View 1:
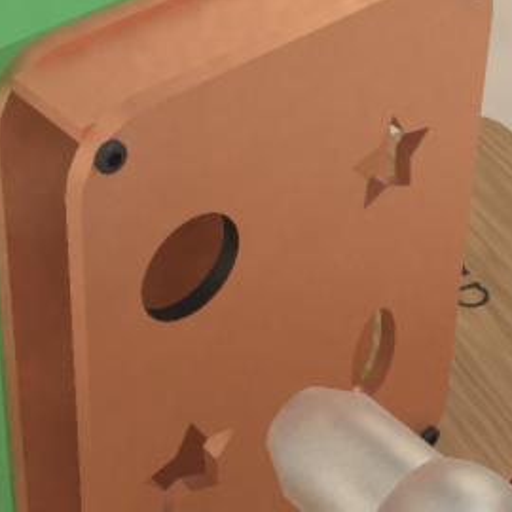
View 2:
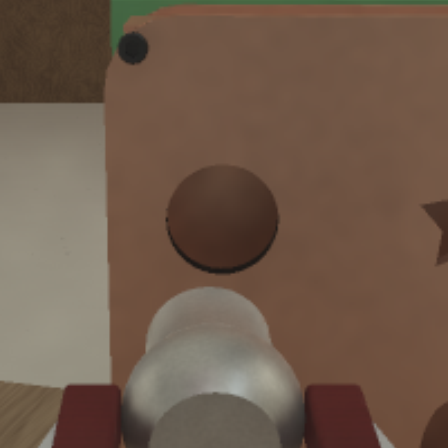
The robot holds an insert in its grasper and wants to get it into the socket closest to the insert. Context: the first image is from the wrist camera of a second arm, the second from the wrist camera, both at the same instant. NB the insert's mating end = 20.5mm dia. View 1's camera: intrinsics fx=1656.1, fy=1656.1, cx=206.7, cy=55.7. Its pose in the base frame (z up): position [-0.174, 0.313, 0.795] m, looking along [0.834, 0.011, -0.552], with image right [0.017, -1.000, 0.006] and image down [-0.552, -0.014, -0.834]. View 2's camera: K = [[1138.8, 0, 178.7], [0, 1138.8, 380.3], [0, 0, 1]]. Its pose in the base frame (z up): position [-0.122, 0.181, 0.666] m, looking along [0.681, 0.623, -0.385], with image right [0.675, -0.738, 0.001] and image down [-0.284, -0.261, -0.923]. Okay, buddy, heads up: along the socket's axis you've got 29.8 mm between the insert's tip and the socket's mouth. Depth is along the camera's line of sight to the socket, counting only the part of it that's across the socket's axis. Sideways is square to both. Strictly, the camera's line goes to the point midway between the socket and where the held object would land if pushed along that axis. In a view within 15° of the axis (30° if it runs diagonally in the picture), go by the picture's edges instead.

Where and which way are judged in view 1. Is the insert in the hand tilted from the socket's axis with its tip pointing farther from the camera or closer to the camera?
Closer
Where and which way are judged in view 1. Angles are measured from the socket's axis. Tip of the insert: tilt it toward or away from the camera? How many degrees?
Away, 3°
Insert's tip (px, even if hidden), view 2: [207, 328]
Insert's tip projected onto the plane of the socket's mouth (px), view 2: [209, 275]
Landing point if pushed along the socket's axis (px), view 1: [180, 322]
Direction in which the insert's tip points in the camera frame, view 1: [-0.66, -0.45, 0.60]
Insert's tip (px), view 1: [296, 420]
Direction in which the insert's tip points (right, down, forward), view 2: [0.00, -0.42, 0.91]
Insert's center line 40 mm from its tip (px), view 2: [213, 438]
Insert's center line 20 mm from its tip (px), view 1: [386, 496]
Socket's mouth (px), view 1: [191, 267]
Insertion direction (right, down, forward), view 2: [0.03, -0.39, 0.92]
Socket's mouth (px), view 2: [222, 220]
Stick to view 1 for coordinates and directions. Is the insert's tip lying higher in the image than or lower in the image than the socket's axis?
Lower
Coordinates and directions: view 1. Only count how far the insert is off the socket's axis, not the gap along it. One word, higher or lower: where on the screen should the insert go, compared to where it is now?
higher
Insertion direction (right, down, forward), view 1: [-0.64, -0.43, 0.64]
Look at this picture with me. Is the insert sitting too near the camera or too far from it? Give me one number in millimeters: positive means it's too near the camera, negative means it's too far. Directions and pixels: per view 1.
-7.6 mm
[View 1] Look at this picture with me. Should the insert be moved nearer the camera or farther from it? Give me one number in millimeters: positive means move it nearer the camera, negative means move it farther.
+7.6 mm
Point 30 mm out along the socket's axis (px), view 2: [222, 266]
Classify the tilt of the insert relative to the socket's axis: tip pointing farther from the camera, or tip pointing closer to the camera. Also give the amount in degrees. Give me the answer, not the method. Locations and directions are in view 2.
Closer, 2°
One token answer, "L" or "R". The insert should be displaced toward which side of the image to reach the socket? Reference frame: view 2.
R
